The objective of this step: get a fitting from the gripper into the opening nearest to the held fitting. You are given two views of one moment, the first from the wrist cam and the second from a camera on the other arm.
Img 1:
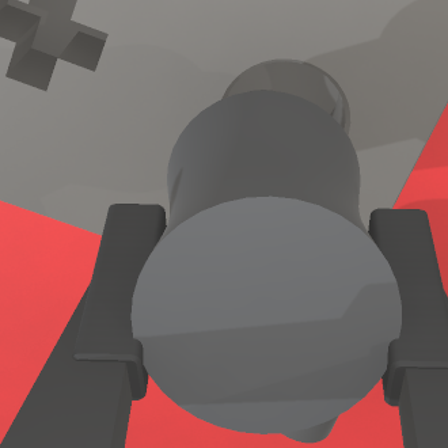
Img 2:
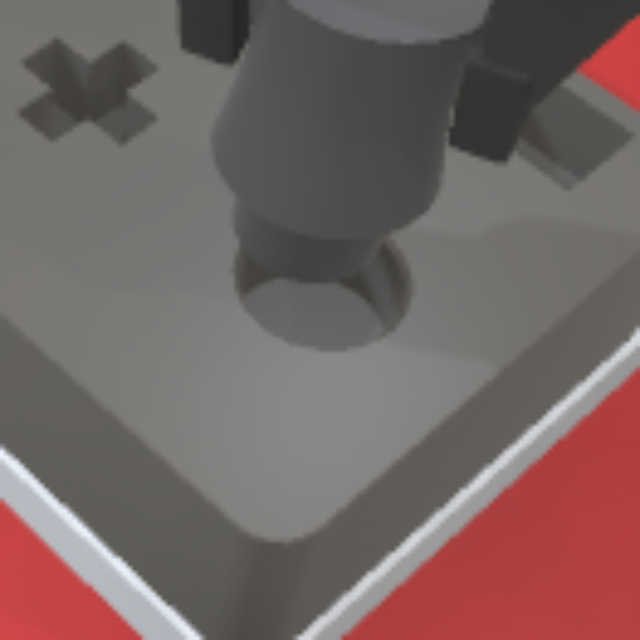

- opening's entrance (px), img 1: (284, 120)
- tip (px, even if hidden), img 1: (262, 142)
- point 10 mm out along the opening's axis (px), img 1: (284, 142)
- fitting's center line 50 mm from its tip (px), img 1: (265, 291)
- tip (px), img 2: (305, 229)
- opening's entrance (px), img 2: (322, 277)
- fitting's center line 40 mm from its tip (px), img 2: (358, 42)
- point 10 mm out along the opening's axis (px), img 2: (332, 240)
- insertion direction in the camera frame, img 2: [0.00, 0.57, 0.82]
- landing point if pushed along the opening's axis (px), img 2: (296, 267)
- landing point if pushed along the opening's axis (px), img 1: (263, 120)

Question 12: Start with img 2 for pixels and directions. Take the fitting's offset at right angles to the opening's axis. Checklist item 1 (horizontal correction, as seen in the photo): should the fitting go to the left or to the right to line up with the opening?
Right

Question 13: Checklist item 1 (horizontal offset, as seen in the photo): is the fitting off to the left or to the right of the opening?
Left

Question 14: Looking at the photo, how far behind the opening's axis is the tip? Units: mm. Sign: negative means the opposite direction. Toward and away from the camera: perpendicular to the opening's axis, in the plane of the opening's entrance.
0.9

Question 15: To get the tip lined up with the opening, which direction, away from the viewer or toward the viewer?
toward

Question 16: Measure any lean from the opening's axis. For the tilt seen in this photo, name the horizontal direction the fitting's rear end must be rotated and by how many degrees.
Left, 2°

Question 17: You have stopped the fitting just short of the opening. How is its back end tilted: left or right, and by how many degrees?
Right, 2°

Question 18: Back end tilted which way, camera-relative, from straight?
Away from the camera.
